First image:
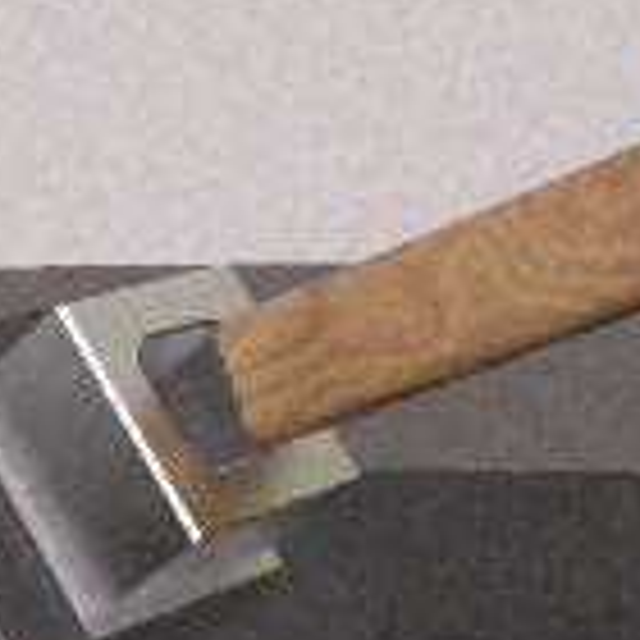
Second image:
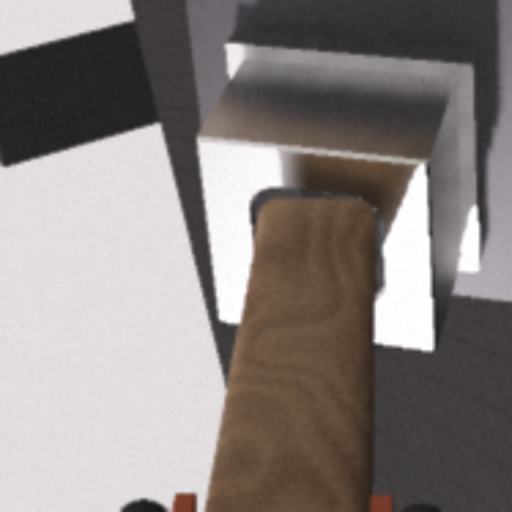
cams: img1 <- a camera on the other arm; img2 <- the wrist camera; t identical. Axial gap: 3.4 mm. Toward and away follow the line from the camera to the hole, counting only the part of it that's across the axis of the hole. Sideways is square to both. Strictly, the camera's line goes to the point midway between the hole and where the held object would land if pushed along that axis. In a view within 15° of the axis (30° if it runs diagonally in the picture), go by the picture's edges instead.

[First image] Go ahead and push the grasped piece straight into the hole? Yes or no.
No. Tilt the grasped piece's tail end 15.1° toward the top of the picture and 5.9° nearer to the camera, pivoting on its tip. Twist it 2.1° anticlockwise, as seen from its tail end. Move the grasped piece 1.9 mm toward the top of the picture and 2.5 mm nearer to the camera. Then slide it straight in.
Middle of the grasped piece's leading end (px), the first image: [261, 380]
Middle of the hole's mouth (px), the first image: [215, 393]
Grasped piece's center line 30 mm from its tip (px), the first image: [536, 271]
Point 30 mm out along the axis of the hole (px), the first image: [422, 222]
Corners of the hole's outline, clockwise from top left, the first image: [129, 344], [223, 318], [298, 440], [206, 472]
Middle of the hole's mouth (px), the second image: [317, 247]
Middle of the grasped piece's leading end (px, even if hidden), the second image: [318, 247]
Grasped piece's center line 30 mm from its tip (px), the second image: [300, 428]
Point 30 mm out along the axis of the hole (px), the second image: [230, 458]
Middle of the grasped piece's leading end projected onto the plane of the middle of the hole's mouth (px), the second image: [326, 228]
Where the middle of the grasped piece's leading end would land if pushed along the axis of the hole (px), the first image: [239, 398]
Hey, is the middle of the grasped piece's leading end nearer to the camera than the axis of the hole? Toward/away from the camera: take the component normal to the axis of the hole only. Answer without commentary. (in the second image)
Yes
